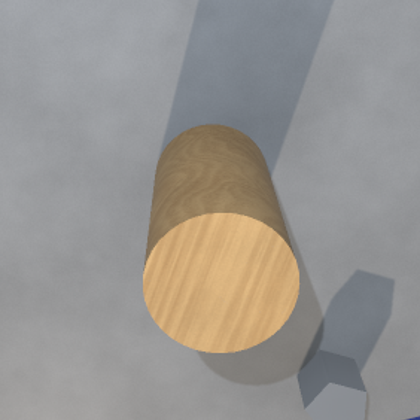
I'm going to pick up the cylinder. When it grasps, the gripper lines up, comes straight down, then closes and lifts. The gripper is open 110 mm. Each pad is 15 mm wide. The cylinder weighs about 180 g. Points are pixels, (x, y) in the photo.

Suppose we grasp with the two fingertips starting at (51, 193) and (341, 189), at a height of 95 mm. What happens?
It slips out as the fingers close.
